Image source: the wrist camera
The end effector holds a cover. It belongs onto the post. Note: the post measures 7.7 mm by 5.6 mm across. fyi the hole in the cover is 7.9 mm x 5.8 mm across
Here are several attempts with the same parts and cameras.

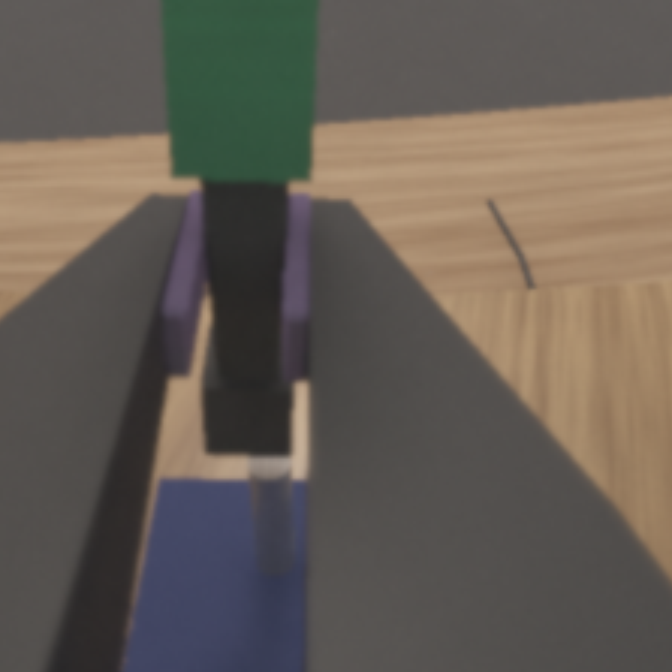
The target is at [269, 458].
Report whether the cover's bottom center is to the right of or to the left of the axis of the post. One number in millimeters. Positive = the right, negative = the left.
-2.0
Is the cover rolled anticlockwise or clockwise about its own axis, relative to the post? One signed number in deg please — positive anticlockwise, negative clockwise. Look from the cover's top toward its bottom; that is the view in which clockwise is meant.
0
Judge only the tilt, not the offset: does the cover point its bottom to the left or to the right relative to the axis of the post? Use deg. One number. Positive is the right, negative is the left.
-2

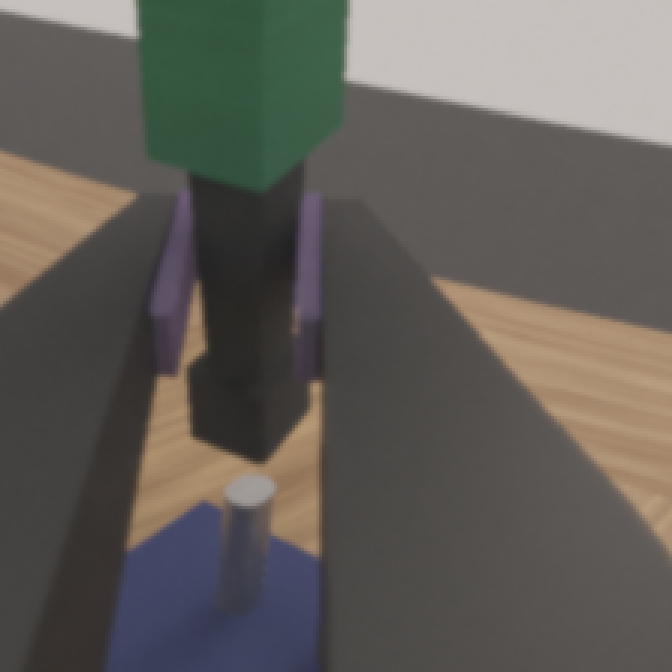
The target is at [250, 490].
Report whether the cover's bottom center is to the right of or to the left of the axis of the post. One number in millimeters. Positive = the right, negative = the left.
-0.7
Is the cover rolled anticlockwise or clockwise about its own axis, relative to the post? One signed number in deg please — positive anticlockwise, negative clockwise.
6
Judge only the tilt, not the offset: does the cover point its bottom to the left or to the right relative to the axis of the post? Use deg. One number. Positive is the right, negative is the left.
5
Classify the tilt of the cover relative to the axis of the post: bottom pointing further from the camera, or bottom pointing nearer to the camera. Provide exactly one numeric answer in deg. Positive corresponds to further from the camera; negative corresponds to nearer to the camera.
10

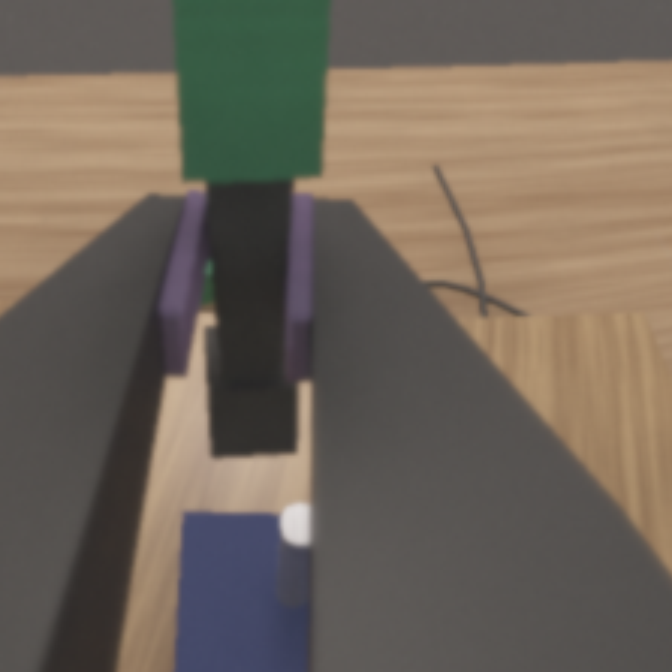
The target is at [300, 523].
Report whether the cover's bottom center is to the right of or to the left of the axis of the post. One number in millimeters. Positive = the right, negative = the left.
-8.1
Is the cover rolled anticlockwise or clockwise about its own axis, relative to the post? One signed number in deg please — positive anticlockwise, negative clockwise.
4
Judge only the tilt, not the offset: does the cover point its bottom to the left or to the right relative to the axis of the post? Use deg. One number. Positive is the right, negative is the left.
3
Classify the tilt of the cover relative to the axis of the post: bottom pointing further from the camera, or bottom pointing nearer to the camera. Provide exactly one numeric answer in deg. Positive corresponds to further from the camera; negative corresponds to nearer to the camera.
-7

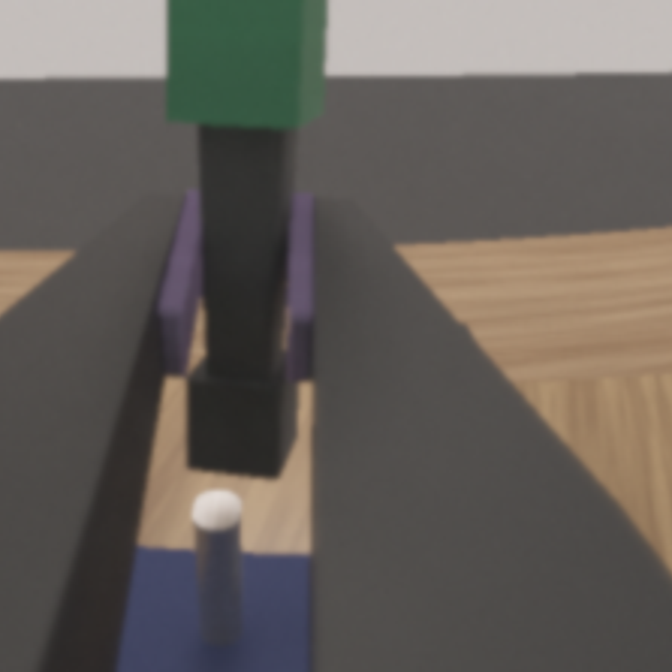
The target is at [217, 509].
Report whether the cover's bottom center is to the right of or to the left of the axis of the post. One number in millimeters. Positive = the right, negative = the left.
3.3
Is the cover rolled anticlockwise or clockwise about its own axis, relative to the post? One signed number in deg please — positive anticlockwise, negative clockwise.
-9
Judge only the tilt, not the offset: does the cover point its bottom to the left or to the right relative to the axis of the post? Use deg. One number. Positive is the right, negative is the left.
-1
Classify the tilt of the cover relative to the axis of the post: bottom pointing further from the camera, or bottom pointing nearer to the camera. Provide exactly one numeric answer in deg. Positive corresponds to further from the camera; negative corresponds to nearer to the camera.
-9

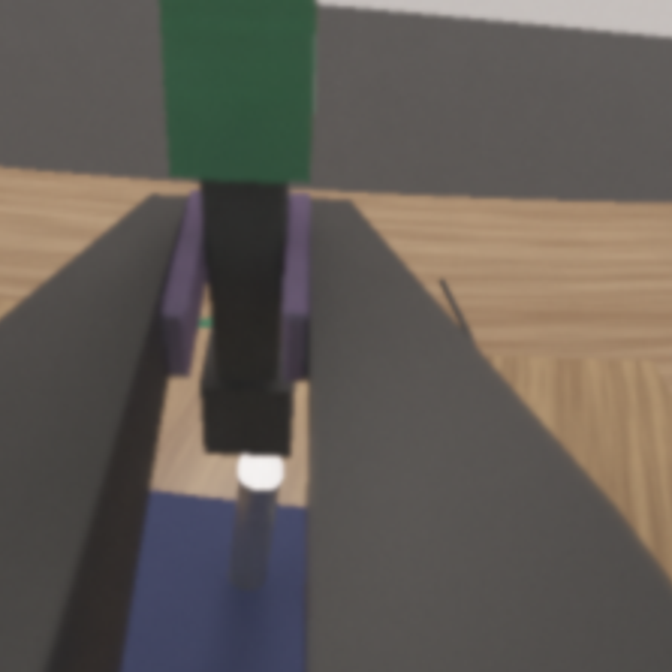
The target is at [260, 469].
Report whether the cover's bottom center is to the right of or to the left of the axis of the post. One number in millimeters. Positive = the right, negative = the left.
-2.0
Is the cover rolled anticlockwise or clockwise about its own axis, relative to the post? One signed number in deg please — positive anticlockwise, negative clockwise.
-1
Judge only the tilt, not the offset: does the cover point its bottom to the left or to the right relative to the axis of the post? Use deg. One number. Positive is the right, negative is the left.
6
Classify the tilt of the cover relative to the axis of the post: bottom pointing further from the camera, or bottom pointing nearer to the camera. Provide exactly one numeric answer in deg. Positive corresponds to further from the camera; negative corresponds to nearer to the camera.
5

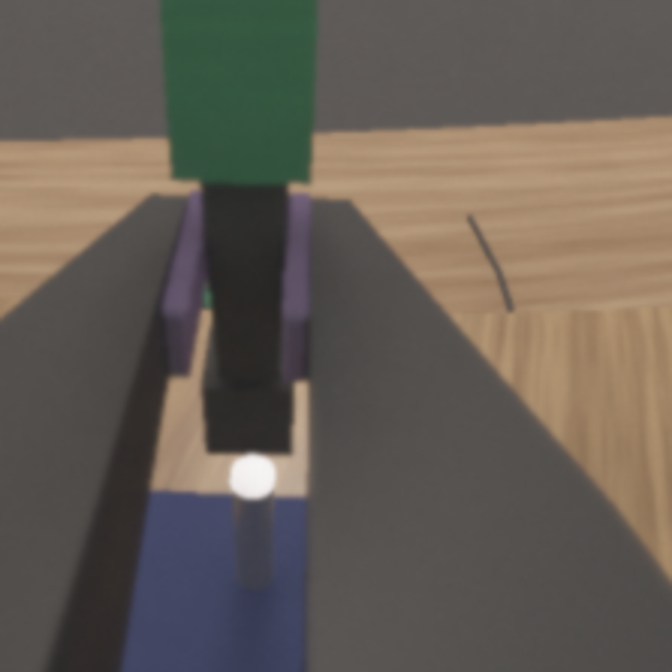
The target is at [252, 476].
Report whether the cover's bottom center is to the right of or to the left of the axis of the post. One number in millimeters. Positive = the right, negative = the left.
0.0
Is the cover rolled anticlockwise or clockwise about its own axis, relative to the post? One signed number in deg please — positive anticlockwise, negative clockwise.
0
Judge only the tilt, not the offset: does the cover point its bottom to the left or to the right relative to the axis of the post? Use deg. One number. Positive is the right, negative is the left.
0
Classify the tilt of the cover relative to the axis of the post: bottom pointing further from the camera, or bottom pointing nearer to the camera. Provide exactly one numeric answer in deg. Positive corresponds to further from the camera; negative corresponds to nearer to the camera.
1

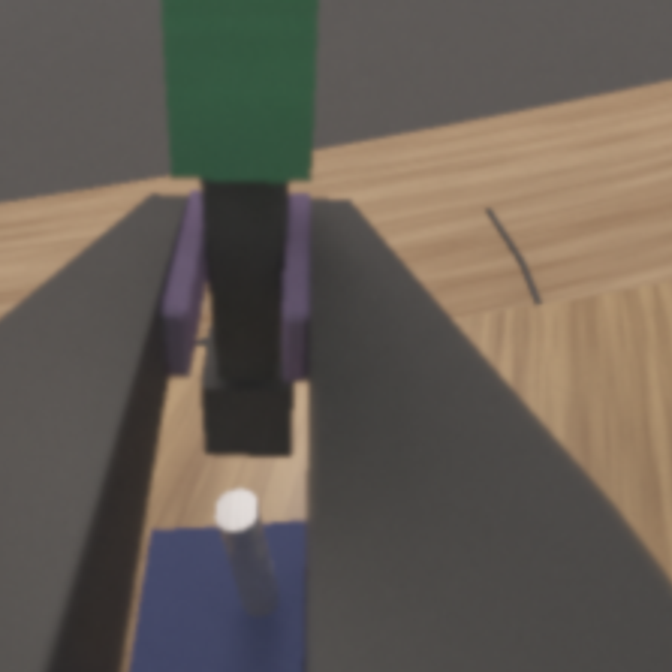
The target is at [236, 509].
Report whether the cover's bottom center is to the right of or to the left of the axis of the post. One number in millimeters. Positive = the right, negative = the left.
4.6
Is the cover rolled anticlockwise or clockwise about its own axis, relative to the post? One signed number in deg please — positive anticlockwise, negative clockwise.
-1
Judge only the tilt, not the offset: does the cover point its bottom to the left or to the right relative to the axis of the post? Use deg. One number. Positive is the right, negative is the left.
-8
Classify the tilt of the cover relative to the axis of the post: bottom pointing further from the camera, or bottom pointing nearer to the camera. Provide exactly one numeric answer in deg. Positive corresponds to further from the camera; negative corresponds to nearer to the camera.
2

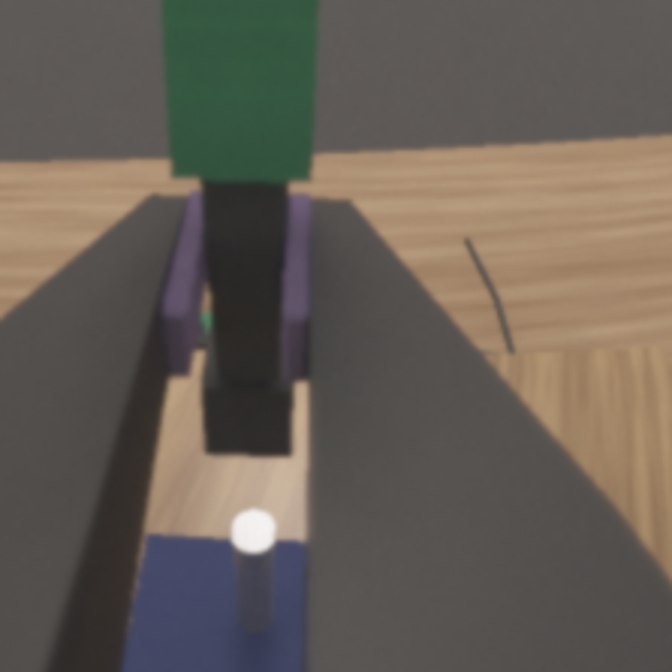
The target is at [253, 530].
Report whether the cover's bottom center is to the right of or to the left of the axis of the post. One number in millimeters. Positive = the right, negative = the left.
0.0
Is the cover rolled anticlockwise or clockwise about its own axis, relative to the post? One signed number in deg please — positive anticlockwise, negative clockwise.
0
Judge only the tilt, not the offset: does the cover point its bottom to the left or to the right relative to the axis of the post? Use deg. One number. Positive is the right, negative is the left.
0
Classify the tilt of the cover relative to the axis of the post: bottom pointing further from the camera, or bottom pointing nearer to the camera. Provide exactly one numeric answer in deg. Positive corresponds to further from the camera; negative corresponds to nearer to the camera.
0
